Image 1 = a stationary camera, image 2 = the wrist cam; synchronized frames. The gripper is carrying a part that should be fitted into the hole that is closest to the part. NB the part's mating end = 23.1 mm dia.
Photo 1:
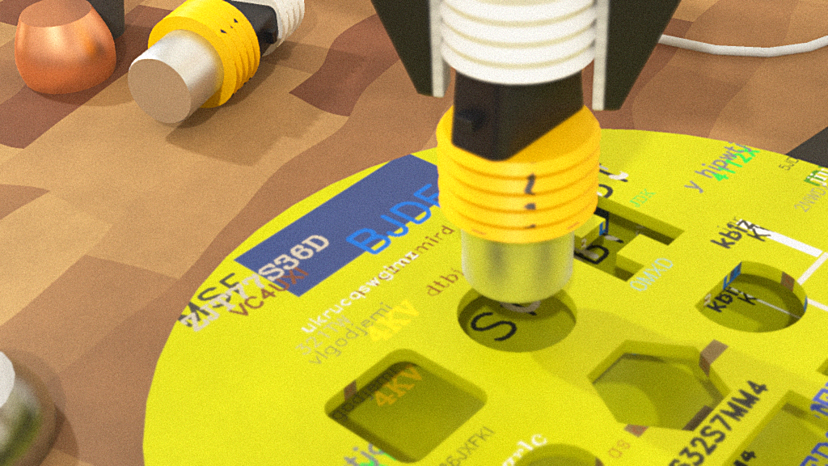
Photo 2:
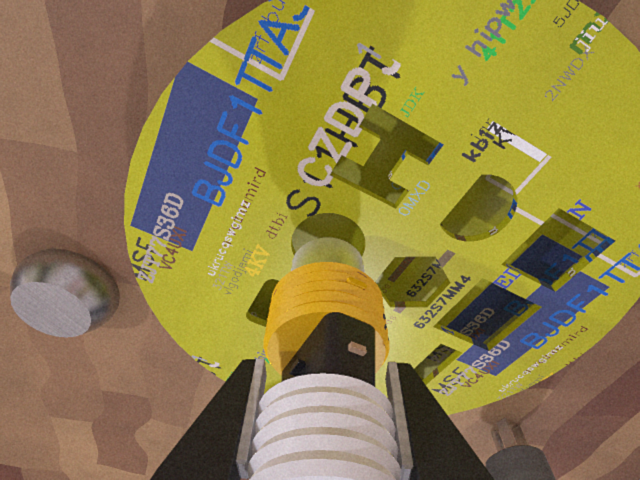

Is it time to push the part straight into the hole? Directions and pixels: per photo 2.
Yes. It's lined up and straight, so slide it straight in.
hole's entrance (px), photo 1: (516, 312)
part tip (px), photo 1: (517, 270)
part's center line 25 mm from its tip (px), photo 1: (517, 169)
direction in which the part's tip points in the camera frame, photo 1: [0.04, 0.81, 0.58]
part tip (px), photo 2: (327, 265)
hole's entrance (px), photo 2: (328, 245)
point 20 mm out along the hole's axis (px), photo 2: (327, 282)
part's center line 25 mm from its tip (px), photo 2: (326, 322)
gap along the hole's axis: 1.15 cm
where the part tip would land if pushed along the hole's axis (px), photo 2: (328, 245)
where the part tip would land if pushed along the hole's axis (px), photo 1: (516, 312)
